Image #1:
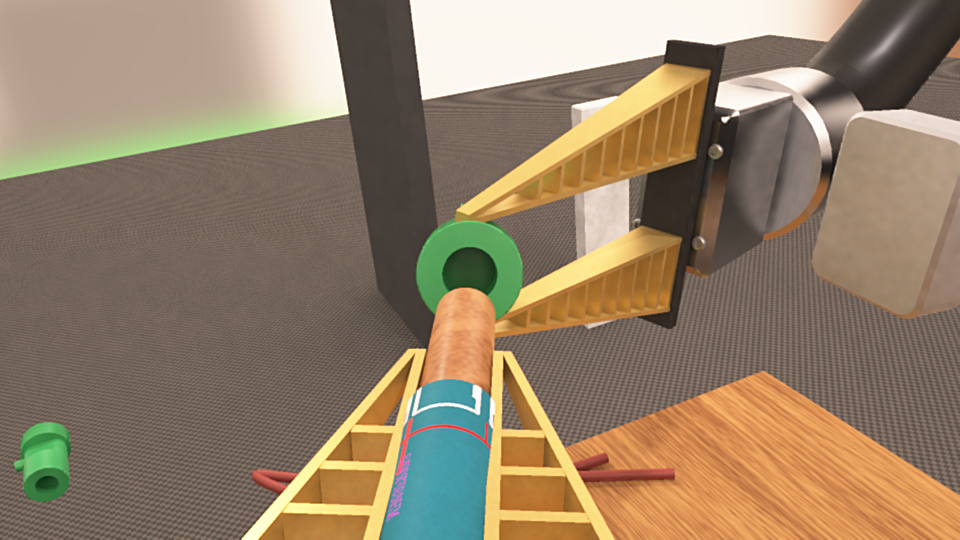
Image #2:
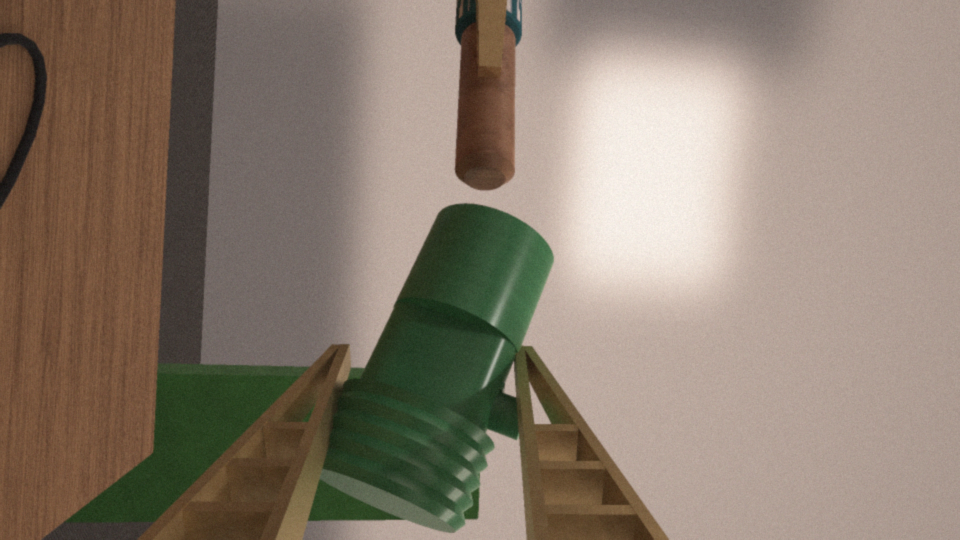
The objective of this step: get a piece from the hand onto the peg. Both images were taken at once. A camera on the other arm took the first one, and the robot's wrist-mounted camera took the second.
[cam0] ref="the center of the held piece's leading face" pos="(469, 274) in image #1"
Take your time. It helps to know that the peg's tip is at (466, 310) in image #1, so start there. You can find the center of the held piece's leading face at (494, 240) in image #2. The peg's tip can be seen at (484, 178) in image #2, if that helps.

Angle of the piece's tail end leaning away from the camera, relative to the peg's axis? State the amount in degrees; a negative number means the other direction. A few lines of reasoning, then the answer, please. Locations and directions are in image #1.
Leading end at (469, 274)
50 mm back along its center line: (470, 265)
If it were straight, that would be at (479, 206)
The difference has a component of 55.8 px away from the camera
At about 3.29 px/mm, that's 55.8 / 3.29 = 17.0 mm
Its tail end leans asin(17.0 / 50) = 20° that way, so its leading end points towards the camera
So: 20

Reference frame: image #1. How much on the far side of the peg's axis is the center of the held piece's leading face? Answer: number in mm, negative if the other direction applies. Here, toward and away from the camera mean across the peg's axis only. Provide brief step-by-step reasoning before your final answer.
Image #1: leading end at (469, 274), peg at (466, 310)
Image #2: leading end at (494, 240), peg at (484, 178)
Let g be the gap along the axis, d the offset away from image #1's camera, and s the offset to the right in image #1
s ≈ -0.3 mm
In image #1 it looks 8.1 mm out along the axis: 0.43 g - 0.9 d = 8.1
In image #2 it looks 11.6 mm out along the axis: 0.81 g + 0.04 d - 0.58 s = 11.6
Solving: g = 14.2 mm, d = -2.2 mm
So: -2.2

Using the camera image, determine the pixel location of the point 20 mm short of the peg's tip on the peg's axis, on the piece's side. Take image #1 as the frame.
(471, 273)

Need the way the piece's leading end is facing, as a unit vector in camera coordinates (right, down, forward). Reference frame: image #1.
[0.01, 0.05, -1.00]

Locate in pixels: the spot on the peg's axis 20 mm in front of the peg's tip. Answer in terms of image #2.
(482, 267)

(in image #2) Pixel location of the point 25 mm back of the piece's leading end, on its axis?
(444, 357)

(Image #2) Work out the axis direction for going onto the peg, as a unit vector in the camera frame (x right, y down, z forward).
[0.03, -0.88, 0.48]

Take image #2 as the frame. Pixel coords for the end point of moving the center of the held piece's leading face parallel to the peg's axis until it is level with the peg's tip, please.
(495, 179)

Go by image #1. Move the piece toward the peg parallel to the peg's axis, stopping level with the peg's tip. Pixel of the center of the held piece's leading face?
(466, 301)
